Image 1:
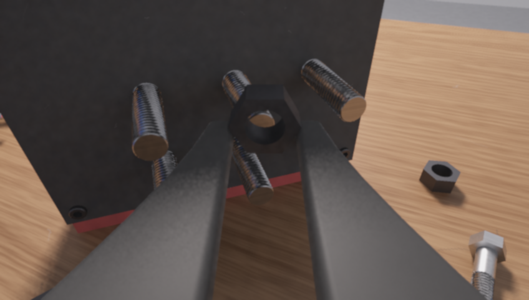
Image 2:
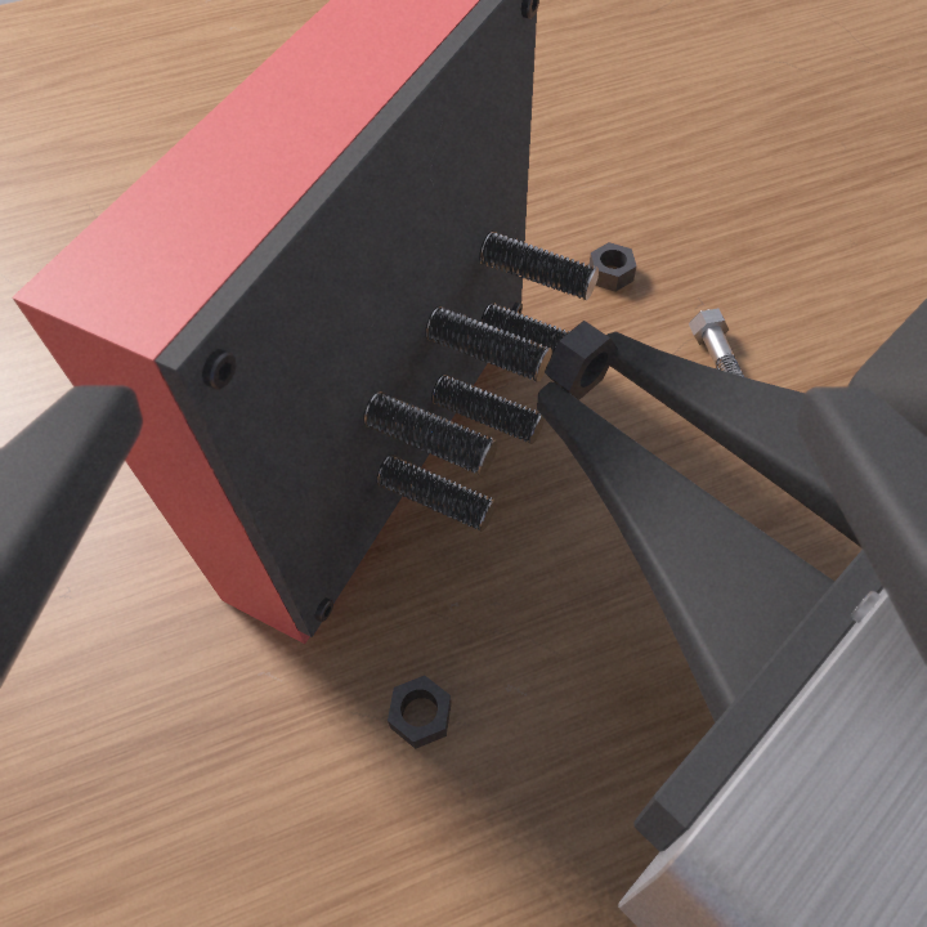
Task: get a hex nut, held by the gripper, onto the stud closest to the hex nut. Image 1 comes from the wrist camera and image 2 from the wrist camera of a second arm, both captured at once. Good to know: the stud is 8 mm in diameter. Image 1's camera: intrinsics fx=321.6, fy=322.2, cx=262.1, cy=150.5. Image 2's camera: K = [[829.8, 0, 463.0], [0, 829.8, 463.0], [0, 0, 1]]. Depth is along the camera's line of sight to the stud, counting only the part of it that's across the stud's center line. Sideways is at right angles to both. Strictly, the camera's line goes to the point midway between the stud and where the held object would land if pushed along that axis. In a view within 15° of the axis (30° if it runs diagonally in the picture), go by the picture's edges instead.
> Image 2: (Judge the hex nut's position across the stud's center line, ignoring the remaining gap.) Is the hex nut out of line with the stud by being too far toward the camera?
Yes
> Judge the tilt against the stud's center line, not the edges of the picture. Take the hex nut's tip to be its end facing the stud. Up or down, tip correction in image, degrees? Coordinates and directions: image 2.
Down 13.4°
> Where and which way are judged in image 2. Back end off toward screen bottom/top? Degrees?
Toward screen bottom, 13.4°
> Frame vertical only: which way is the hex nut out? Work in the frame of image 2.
Toward the top
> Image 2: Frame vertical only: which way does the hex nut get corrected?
Toward the bottom
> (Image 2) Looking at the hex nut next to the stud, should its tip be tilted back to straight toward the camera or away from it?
Its tip should be tilted back toward the camera.
